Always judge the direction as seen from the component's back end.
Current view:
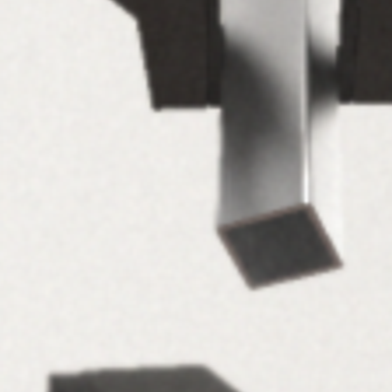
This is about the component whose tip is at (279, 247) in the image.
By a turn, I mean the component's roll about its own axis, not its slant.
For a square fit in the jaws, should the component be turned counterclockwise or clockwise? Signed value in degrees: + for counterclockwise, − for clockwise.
21.5
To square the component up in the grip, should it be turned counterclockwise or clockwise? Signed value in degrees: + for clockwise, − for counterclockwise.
-21.5
